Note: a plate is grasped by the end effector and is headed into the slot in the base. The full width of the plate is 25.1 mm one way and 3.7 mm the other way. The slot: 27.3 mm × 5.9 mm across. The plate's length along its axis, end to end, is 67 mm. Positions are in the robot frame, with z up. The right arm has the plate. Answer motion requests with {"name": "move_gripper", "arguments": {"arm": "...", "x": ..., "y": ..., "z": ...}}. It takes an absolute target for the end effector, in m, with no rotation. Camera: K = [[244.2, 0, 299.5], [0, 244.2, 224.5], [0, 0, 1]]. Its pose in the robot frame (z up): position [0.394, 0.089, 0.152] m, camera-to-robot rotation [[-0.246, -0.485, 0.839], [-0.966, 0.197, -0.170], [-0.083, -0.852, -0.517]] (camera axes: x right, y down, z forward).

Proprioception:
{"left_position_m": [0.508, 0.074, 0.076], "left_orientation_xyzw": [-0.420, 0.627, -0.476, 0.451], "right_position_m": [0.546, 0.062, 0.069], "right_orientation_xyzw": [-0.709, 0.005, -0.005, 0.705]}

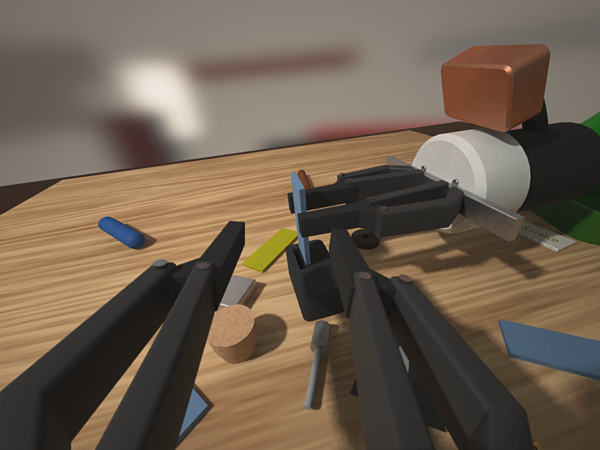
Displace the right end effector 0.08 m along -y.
{"name": "move_gripper", "arguments": {"arm": "right", "x": 0.546, "y": -0.018, "z": 0.069}}
